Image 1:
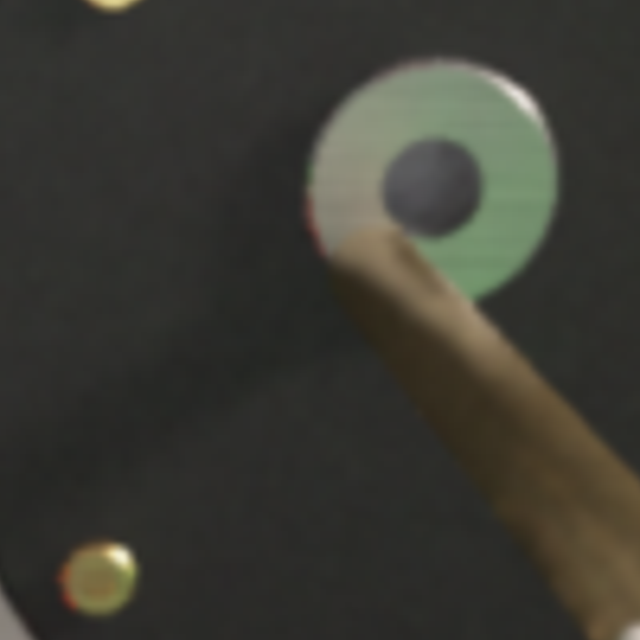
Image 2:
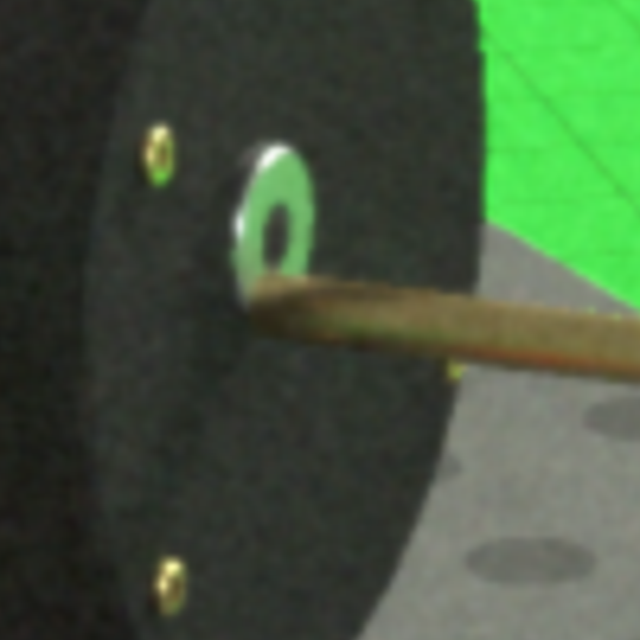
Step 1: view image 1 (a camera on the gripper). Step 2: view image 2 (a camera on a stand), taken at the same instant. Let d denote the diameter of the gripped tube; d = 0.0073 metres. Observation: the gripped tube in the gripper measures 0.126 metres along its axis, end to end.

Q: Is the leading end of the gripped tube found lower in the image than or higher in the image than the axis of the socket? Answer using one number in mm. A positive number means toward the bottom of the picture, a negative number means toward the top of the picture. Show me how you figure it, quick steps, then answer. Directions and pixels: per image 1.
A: Tip at (375, 272), socket at (432, 188)
Gap along the axis ≈ 0.2 mm
Pushed straight in, it lands at (374, 272)
Its miss has a component of 83.5 px toward the bottom of the picture
Scale that way ≈ 12.88 px/mm
Offset = 83.5 / 12.88 = 6.5 mm
Final answer: 6.5
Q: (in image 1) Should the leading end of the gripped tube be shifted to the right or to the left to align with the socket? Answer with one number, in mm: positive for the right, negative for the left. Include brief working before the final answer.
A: Tip at (375, 272), socket at (432, 188)
Gap along the axis ≈ 0.2 mm
Pushed straight in, it lands at (374, 272)
Its miss has a component of 54.0 px to the left
Scale that way ≈ 13.1 px/mm
Offset = 54.0 / 13.1 = 4.1 mm
Final answer: 4.1
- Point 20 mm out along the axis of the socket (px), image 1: (484, 243)
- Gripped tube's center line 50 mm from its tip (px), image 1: (519, 444)
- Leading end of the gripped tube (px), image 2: (263, 305)
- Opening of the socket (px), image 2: (276, 236)
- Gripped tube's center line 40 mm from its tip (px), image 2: (611, 348)
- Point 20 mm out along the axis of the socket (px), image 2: (448, 259)
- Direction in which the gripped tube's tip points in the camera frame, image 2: [-0.96, -0.12, 0.26]
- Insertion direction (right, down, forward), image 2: [-0.96, -0.13, 0.26]
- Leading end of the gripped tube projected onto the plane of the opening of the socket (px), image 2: (261, 304)
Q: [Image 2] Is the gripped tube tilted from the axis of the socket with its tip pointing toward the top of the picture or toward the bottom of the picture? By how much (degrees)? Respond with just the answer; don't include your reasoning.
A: Down, 1°
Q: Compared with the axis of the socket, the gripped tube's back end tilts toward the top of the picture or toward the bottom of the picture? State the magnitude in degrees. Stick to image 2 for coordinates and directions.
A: Up, 1°
